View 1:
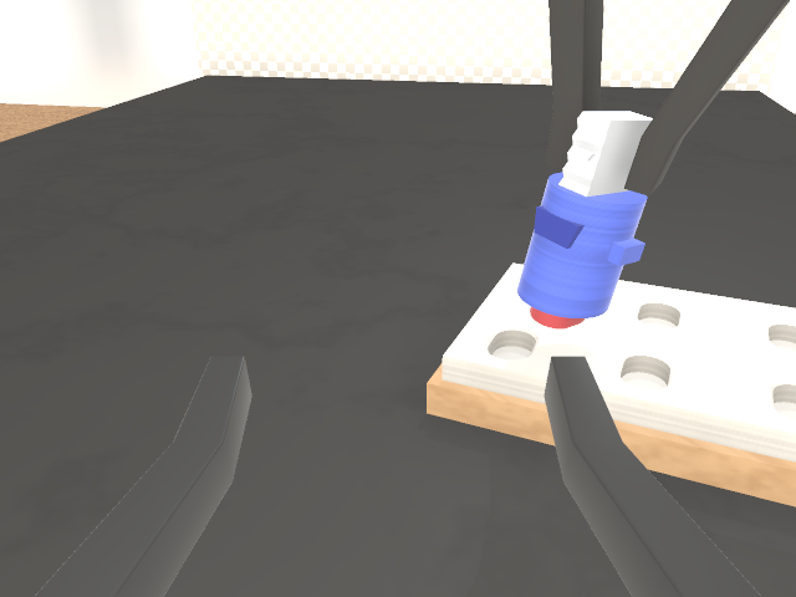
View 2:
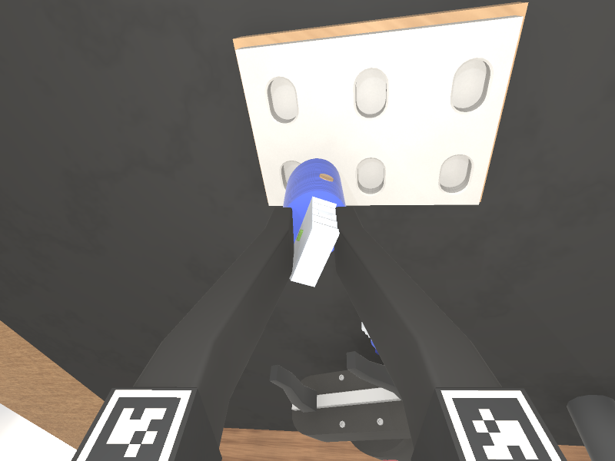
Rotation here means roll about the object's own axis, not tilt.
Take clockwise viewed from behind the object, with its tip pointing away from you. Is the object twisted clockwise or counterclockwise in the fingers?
Clockwise
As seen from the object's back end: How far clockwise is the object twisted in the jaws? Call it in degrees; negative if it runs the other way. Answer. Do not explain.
20
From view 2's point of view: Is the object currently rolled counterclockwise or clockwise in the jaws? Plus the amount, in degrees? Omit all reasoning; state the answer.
Clockwise, 20°
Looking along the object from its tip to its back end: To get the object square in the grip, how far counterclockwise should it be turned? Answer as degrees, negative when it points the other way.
-20
